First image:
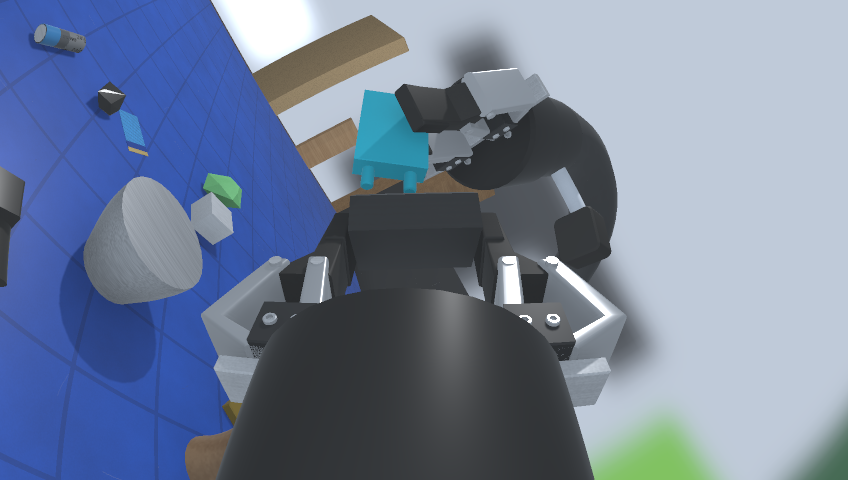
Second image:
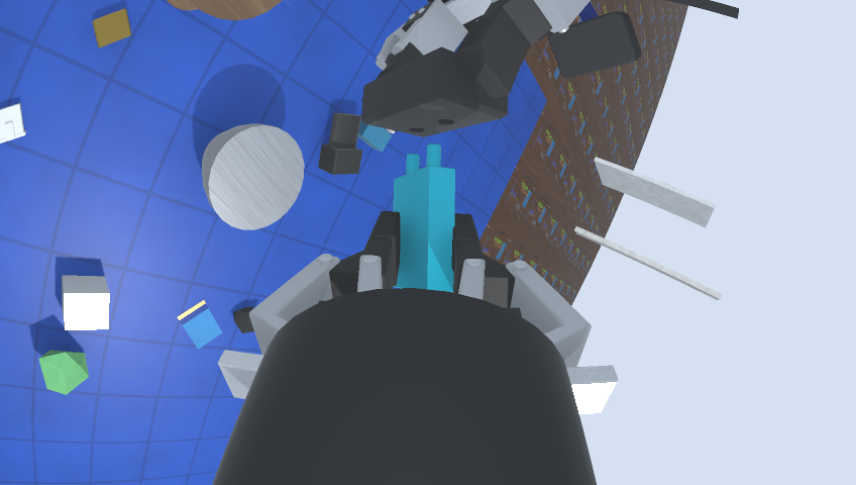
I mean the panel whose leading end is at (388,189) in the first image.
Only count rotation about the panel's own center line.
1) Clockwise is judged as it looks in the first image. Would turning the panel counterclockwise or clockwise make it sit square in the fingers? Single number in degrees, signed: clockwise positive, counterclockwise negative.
+29.3
